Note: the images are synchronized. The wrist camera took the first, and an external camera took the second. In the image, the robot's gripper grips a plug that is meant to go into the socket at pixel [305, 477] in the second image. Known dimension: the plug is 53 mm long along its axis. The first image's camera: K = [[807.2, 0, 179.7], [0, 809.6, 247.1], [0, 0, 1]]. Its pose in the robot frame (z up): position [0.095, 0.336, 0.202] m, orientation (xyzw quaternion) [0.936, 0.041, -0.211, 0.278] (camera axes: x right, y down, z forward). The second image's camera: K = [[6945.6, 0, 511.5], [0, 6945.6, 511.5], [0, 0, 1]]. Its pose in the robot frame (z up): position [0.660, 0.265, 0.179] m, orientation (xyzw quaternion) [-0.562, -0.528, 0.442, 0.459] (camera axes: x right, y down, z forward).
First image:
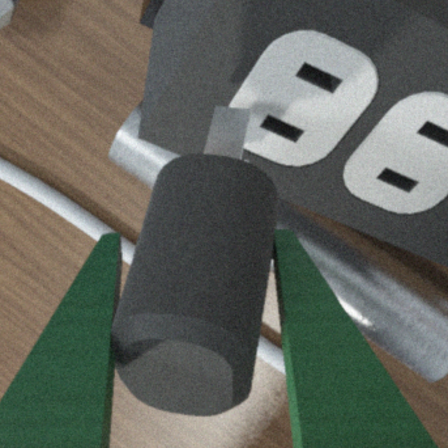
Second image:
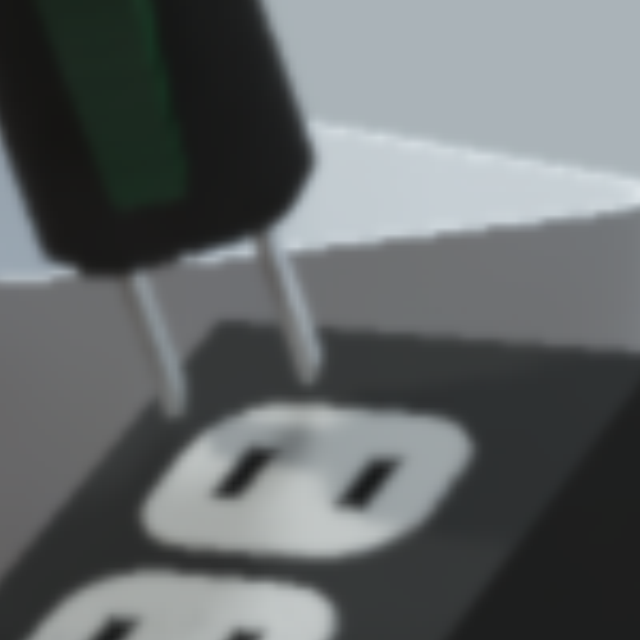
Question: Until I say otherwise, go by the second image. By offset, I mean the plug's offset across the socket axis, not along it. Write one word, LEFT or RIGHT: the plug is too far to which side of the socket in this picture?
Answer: LEFT

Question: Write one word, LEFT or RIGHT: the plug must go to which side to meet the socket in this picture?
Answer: RIGHT

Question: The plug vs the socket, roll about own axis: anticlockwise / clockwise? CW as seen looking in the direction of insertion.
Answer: Anticlockwise

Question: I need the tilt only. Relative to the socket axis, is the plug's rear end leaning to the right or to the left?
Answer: Left

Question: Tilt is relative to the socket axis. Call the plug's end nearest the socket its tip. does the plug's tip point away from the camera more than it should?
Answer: no

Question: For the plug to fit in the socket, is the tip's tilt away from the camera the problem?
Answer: No

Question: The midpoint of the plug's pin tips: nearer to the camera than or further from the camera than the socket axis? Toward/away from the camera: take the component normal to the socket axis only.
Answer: Further

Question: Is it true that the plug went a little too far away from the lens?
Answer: Yes

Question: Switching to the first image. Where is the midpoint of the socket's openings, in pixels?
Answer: (300, 104)

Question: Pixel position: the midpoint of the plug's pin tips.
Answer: (233, 135)

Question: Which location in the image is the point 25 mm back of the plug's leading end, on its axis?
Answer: (210, 236)

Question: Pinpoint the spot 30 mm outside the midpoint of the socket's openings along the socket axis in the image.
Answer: (310, 215)

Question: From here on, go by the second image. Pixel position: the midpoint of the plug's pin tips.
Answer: (244, 387)

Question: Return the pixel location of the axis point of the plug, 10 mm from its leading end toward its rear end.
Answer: (209, 288)

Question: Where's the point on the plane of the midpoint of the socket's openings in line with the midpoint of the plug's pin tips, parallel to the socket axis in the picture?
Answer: (252, 416)

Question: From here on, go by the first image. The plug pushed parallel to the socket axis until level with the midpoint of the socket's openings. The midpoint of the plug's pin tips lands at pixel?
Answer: (233, 125)

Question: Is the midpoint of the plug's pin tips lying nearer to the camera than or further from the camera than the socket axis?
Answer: Further

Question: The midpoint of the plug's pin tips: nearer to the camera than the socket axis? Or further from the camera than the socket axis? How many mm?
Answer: 3.9 mm further

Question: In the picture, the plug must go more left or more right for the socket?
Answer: More right

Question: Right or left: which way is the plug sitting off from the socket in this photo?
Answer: left
